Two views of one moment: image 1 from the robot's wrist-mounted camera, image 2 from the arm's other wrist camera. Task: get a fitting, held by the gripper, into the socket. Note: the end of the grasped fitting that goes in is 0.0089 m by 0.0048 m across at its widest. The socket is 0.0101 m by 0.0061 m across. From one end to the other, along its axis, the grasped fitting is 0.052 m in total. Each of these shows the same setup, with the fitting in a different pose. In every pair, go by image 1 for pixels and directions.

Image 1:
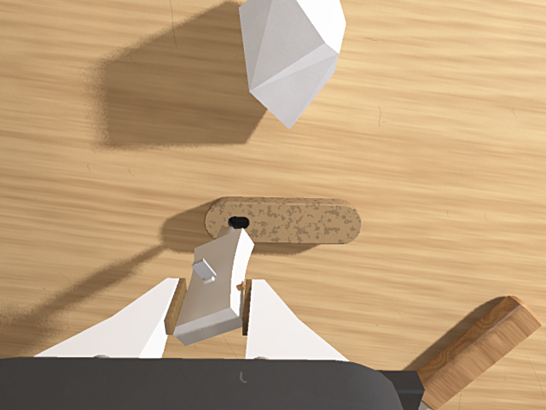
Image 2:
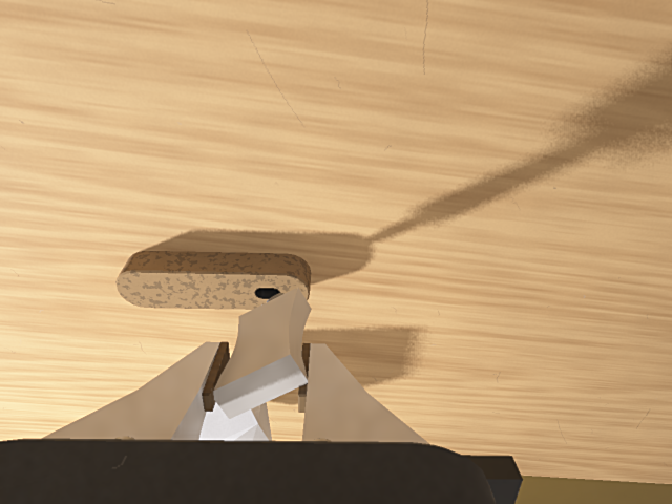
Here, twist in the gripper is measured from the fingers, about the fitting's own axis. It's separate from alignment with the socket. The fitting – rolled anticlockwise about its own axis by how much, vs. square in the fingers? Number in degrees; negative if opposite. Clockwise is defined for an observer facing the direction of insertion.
+29.0
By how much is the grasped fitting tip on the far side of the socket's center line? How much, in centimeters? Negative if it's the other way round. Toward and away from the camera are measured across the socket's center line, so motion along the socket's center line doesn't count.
+0.35
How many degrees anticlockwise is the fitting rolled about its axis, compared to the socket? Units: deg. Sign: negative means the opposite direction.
+28.8
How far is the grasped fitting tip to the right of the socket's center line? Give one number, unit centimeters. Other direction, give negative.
-0.37
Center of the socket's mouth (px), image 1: (238, 222)
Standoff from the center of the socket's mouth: 0.49 cm

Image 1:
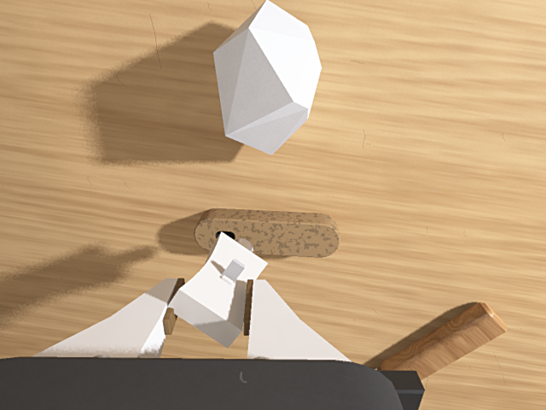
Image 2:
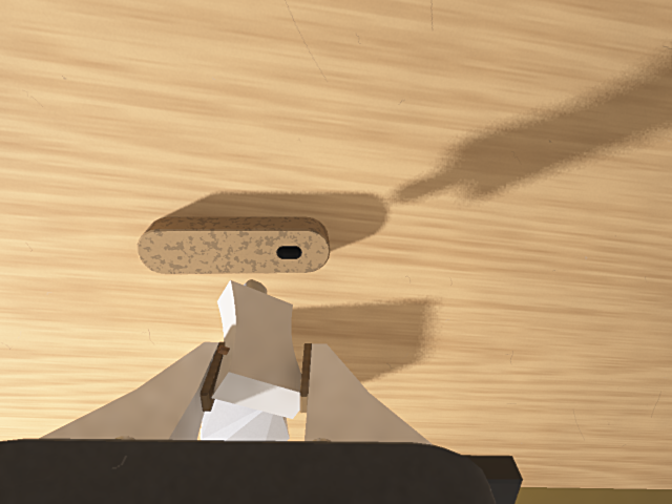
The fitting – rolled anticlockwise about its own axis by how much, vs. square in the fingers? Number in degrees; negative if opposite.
-31.8
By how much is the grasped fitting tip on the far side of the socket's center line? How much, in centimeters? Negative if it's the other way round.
-0.86
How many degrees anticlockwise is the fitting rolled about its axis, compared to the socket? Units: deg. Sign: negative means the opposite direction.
-31.4
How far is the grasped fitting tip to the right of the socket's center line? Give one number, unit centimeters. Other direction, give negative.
+1.03
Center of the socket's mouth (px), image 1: (225, 236)
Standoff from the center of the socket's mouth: 1.45 cm

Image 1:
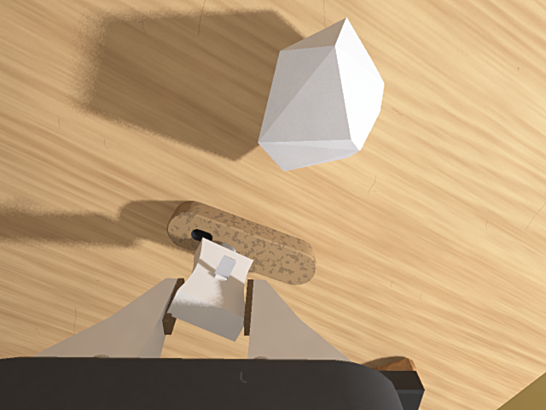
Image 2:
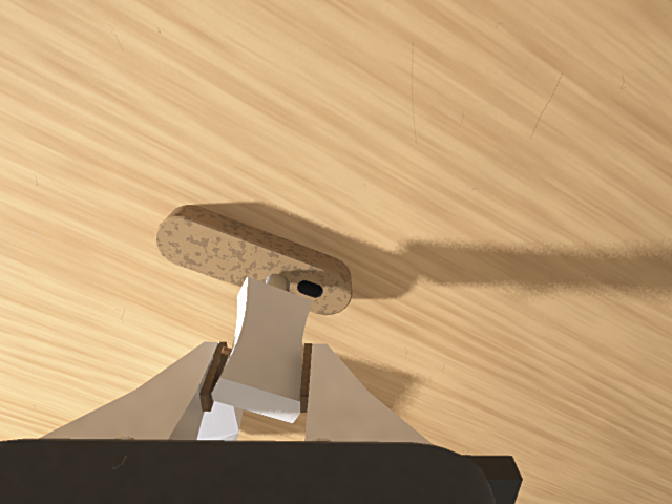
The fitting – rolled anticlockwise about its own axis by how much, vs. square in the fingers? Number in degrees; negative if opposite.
-25.3
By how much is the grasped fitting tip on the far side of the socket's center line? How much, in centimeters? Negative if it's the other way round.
+0.18
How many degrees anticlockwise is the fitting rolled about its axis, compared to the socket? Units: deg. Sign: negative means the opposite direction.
-3.7
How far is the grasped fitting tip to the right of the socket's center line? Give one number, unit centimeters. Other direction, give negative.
+1.23
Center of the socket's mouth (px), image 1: (201, 236)
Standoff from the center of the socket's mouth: 0.11 cm

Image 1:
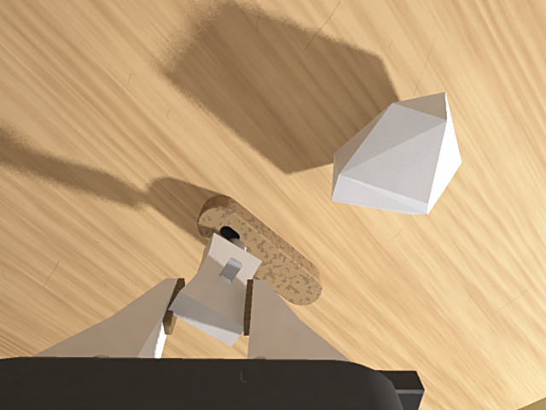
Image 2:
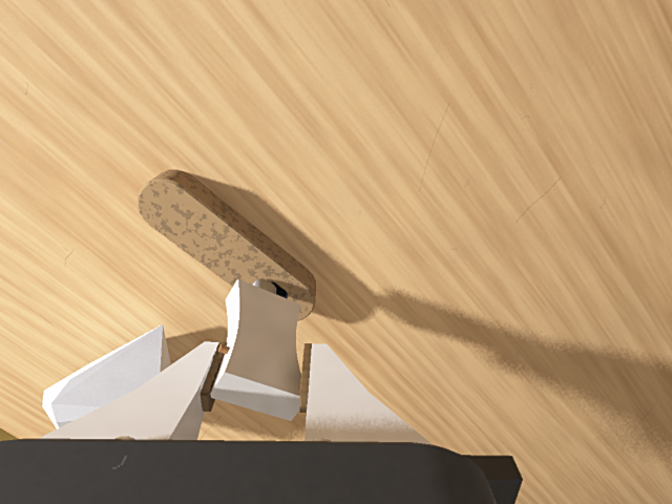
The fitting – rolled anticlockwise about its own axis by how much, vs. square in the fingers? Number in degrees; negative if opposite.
-30.1
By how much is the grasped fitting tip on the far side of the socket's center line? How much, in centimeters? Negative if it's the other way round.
+0.33
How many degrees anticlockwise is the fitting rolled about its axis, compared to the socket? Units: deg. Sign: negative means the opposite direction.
+12.1
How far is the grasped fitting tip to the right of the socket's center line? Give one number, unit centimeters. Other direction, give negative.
+0.44
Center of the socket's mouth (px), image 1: (229, 234)
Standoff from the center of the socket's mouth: 0.08 cm

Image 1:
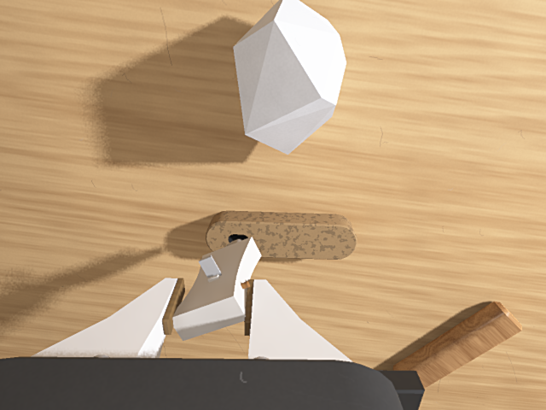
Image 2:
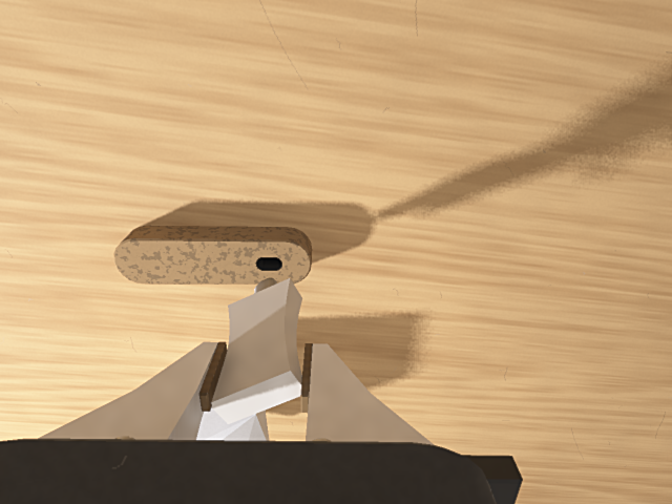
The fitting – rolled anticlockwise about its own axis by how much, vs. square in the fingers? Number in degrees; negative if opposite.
+26.0
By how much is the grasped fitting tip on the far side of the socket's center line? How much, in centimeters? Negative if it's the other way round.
-0.29
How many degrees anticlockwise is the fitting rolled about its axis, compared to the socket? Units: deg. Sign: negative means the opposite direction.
+26.2
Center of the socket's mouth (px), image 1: (238, 239)
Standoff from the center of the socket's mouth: 0.85 cm
